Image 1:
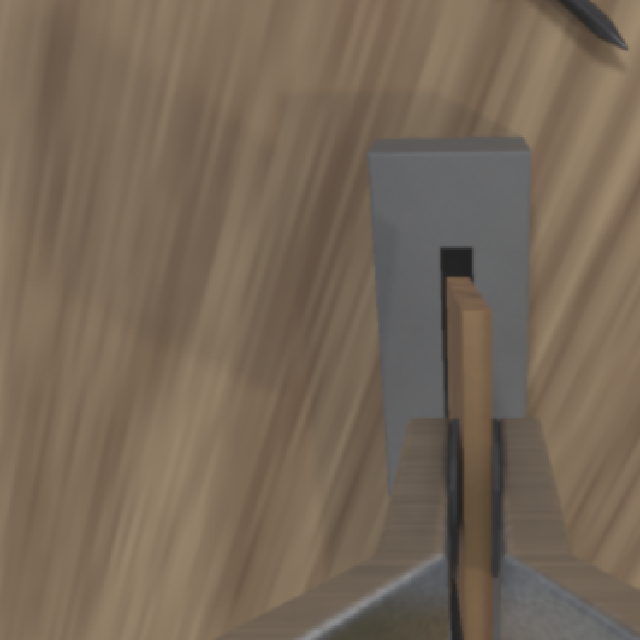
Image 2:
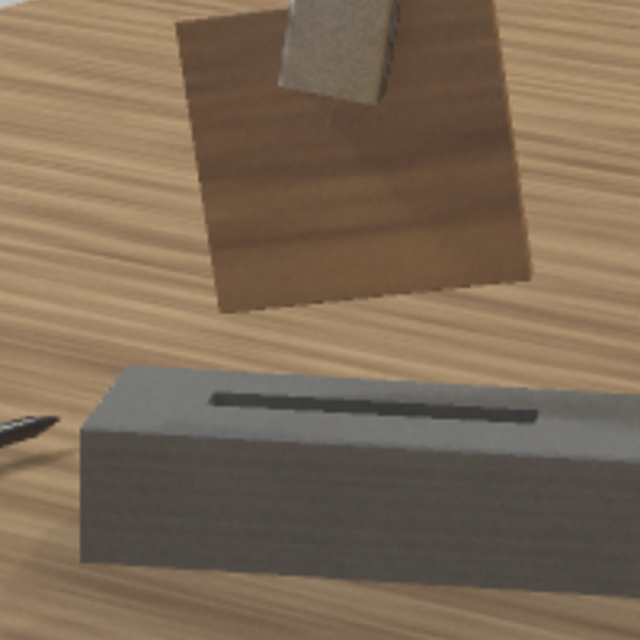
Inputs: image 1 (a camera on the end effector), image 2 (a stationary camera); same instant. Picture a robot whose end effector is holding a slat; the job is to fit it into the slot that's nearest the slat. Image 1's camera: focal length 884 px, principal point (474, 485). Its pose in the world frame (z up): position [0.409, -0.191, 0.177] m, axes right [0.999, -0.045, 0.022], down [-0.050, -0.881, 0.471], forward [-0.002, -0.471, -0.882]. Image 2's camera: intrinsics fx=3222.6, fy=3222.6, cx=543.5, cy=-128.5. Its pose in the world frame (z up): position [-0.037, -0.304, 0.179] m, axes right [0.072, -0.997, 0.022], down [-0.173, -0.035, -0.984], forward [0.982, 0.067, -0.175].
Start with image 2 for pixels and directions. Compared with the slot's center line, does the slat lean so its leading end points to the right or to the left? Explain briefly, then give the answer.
Leading end at (376, 294)
20 mm back along its center line: (356, 159)
If it were straight, that would be at (378, 160)
The difference has a component of 22.0 px to the left
At about 6.99 px/mm, that's 22.0 / 6.99 = 3.1 mm
Its rear end leans asin(3.1 / 20) = 9° that way, so its leading end points to the right
Answer: right
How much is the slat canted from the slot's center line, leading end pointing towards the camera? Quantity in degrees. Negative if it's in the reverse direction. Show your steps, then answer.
If it were straight, the slat would be seen about 72° from end-on
It's seen about 77° from end-on
Its rear end leans 77 - 72 = 5° further from the camera, so its leading end points nearer to the camera
Answer: 5
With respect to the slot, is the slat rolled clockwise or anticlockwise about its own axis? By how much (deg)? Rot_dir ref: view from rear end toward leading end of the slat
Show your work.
Across its leading end, its midline runs from (222, 311) to (532, 277)
Matched to the slot, that would run from (222, 312) to (532, 277)
So it's rolled about 1° clockwise
Answer: 1° clockwise
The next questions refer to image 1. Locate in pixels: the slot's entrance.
(458, 376)
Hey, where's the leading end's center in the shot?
(459, 413)
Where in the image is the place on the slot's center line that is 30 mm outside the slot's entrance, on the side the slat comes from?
(460, 444)
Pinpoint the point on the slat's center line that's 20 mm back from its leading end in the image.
(466, 445)
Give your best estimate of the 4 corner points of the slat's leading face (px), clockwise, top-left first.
(446, 277), (468, 277), (470, 537), (450, 538)
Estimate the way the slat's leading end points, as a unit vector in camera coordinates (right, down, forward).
[-0.07, -0.32, 0.95]
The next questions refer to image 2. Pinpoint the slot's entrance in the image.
(372, 407)
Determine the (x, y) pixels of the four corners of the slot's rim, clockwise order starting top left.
(213, 391), (539, 410), (535, 424), (205, 405)
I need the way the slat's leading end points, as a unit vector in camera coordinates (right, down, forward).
[0.14, 0.98, 0.10]
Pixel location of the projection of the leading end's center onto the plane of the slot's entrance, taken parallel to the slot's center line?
(374, 408)
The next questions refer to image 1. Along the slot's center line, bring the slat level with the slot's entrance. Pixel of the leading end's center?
(458, 377)
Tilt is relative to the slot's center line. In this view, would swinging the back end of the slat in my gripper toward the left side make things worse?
No
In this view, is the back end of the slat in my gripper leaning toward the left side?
No
